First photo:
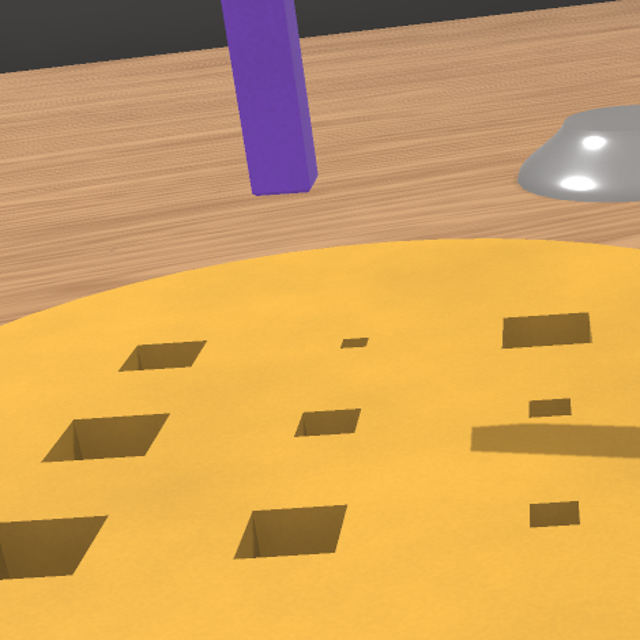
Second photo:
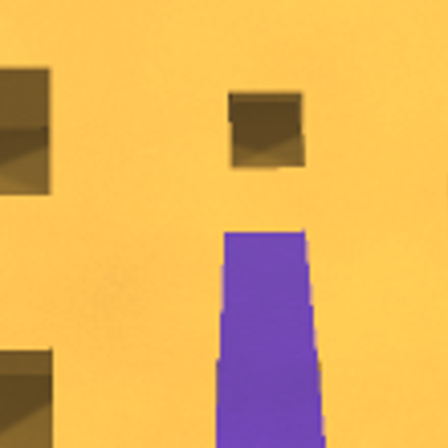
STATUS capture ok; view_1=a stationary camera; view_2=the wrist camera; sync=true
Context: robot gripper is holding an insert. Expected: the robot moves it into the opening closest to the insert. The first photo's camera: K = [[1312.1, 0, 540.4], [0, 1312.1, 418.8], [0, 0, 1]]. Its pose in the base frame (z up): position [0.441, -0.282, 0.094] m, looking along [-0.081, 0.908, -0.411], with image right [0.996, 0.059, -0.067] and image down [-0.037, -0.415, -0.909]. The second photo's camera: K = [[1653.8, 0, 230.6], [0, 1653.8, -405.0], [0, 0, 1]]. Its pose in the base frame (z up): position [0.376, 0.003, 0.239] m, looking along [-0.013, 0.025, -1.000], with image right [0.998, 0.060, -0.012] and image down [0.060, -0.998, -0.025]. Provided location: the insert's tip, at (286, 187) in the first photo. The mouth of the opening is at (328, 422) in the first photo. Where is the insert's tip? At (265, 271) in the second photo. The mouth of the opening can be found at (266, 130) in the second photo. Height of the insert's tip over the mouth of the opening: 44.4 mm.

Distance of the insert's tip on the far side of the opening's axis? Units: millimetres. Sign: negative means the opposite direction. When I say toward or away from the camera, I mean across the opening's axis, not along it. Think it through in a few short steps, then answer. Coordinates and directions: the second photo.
The second photo: tip at (265, 271), opening at (266, 130)
The first photo: tip at (286, 187), opening at (328, 422)
Let g be the gap along the axis, d the offset away from the second photo's camera, and s the offset to the right in the second photo
s ≈ -0.6 mm
In the second photo it looks 15.8 mm out along the axis: 0.28 g + 0.96 d = 15.8
In the first photo it looks 39.5 mm out along the axis: 0.92 g - 0.39 d - 0.07 s = 39.5
Solving: g = 44.4 mm, d = 3.5 mm
So: 3.5
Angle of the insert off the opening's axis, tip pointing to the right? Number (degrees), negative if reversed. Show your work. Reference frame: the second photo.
Tip at (265, 271)
30 mm back along its center line: (268, 386)
If it were straight, that would be at (268, 386)
The difference has a component of 0.0 px to the left
At about 10.04 px/mm, that's 0.0 / 10.04 = 0.0 mm
Its rear end leans asin(0.0 / 30) = 0° that way
So: 0
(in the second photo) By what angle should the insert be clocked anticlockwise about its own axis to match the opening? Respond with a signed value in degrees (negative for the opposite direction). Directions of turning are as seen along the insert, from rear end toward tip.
-1
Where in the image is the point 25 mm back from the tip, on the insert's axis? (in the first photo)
(263, 32)
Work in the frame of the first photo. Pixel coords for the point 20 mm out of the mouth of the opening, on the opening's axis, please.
(313, 319)
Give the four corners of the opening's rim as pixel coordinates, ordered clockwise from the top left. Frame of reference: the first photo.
(303, 412), (361, 408), (354, 433), (293, 437)
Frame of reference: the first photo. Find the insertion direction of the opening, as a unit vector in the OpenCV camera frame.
[0.07, 0.91, 0.41]
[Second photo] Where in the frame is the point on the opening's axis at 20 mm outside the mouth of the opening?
(268, 175)
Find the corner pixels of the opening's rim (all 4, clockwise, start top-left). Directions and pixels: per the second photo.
(228, 92), (303, 92), (304, 167), (229, 168)
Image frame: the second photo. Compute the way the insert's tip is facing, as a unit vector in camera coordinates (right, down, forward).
[0.01, 0.03, 1.00]
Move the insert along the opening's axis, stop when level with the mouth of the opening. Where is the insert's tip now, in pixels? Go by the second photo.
(263, 153)
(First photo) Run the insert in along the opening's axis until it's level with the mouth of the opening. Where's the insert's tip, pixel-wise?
(322, 430)
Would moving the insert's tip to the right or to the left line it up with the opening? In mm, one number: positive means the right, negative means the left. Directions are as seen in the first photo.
1.2
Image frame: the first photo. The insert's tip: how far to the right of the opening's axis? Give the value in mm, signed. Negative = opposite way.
-1.2
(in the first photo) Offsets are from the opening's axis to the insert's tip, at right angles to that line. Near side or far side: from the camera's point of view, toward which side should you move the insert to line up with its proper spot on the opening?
Far side
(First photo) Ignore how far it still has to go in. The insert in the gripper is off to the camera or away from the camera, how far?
To the camera, 3.2 mm.
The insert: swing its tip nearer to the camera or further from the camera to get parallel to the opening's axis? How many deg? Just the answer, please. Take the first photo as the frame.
0 degrees
